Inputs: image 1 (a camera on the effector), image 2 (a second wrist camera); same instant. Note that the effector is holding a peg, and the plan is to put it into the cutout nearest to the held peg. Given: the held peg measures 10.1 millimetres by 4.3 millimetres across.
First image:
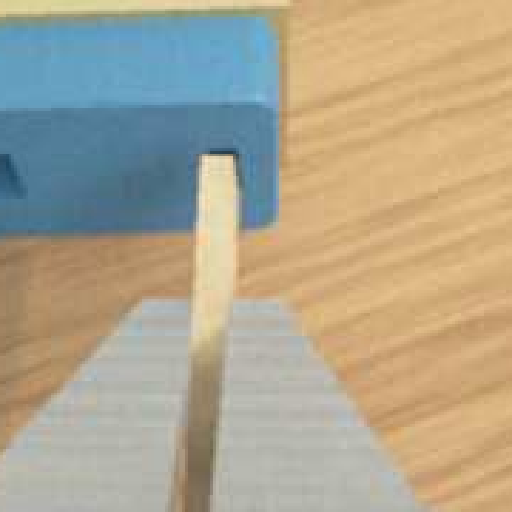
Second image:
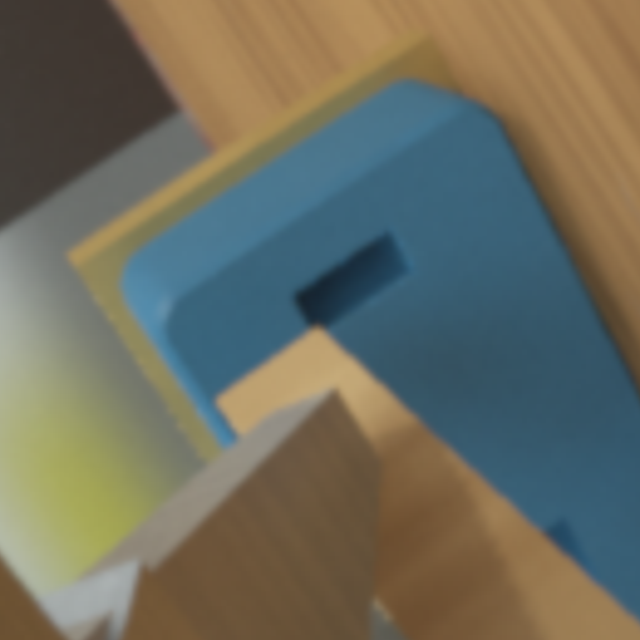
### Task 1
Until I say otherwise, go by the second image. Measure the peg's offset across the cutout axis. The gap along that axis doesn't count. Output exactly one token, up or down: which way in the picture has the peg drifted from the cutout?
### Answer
down
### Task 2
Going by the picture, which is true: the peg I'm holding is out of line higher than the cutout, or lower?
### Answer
lower
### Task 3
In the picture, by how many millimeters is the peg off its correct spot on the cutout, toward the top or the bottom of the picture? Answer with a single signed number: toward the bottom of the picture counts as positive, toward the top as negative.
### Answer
+5.1 mm
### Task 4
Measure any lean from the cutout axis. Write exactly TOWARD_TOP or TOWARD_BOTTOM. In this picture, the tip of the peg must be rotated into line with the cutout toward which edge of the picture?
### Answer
TOWARD_BOTTOM
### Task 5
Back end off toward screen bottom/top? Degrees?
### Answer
Toward screen bottom, 2°
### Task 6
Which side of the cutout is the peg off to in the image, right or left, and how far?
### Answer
Left, 9.5 mm
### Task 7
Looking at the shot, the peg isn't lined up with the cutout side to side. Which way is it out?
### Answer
Left
